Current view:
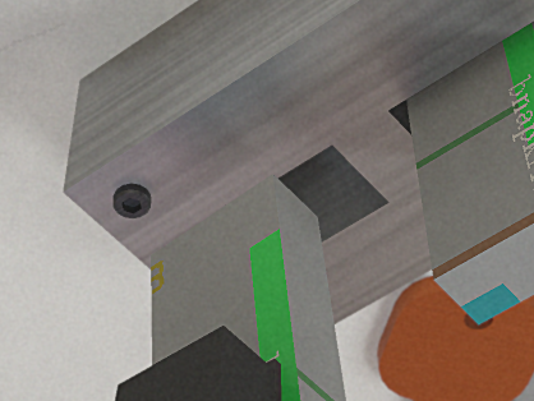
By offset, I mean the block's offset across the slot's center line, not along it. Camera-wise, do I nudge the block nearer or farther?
farther

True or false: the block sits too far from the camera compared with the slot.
False

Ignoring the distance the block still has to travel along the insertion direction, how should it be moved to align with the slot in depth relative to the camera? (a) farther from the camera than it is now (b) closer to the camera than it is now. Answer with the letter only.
a

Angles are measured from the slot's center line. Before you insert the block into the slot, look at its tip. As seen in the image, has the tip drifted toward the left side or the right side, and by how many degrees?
The left side, 3 degrees

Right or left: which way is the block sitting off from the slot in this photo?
left
